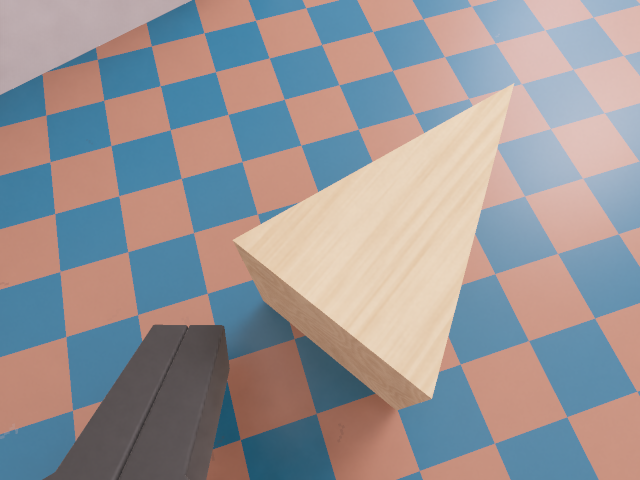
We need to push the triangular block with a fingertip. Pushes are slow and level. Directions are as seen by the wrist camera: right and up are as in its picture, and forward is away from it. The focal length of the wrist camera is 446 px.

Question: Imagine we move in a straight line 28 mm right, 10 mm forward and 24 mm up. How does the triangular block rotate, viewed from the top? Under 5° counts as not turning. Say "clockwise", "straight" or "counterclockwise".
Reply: clockwise

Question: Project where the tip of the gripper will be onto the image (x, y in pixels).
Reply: (316, 241)

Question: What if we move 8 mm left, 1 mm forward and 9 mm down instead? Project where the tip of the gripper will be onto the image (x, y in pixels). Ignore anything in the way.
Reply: (158, 385)

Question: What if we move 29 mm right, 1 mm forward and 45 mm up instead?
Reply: (322, 148)

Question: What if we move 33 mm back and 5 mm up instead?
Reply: (130, 366)
